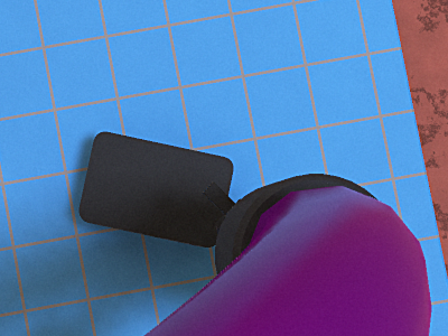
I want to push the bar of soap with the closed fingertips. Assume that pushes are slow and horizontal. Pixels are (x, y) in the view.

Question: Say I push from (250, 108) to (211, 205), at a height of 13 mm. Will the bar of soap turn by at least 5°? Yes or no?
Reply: Yes
